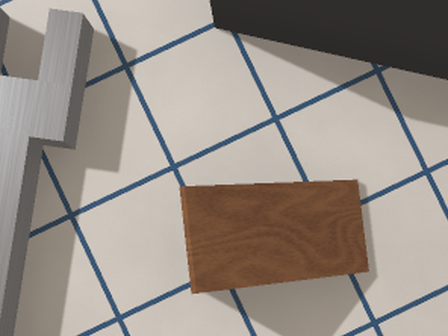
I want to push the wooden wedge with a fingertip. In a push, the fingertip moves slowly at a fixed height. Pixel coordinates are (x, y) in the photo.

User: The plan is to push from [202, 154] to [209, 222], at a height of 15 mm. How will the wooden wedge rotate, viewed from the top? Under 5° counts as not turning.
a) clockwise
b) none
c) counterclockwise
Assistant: c
